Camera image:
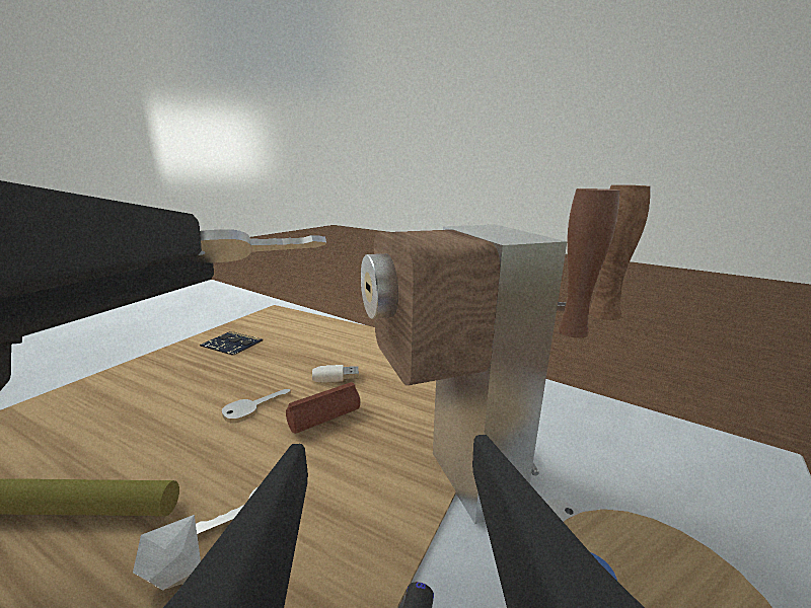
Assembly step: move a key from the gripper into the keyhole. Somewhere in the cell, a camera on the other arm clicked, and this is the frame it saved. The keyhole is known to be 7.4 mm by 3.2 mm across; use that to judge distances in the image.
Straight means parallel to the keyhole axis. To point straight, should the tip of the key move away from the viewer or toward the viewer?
toward
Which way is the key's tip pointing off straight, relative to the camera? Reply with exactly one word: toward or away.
away
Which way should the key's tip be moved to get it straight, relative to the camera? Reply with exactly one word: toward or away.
toward
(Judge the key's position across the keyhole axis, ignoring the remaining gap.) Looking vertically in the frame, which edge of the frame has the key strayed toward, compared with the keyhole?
The top edge
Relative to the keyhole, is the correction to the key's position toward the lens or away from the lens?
Away from the lens
